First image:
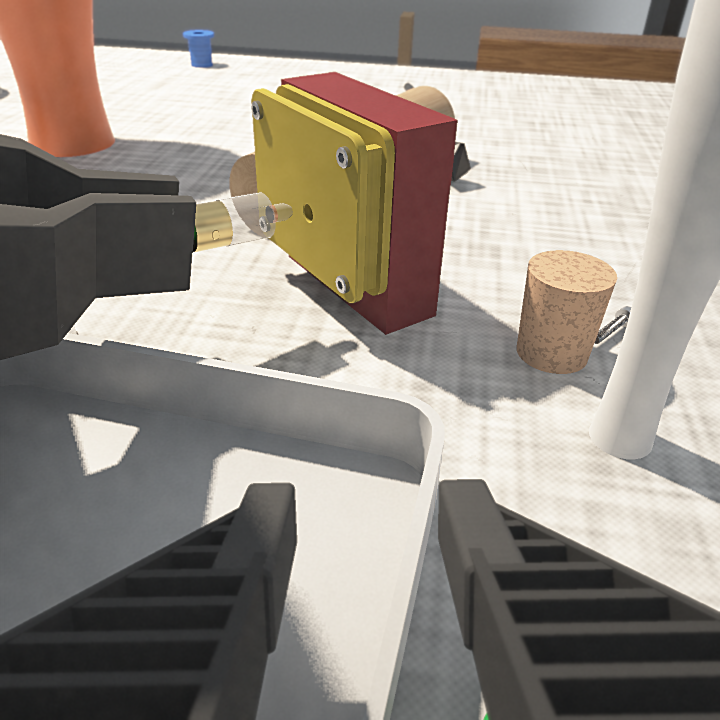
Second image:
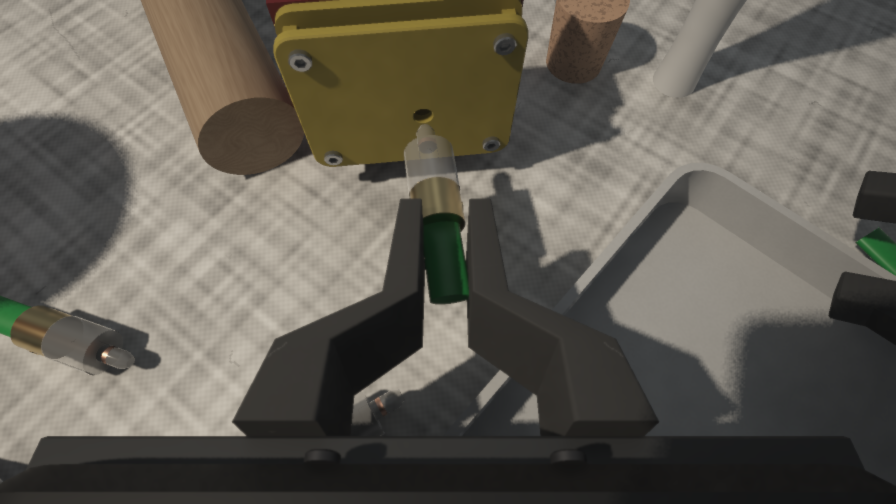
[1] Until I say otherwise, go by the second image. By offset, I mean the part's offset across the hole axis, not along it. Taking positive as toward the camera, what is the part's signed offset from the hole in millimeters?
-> +2.0 mm

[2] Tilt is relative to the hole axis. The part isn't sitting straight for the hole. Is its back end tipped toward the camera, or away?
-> Toward

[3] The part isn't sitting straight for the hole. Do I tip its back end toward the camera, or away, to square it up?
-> Away

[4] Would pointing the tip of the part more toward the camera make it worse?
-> No
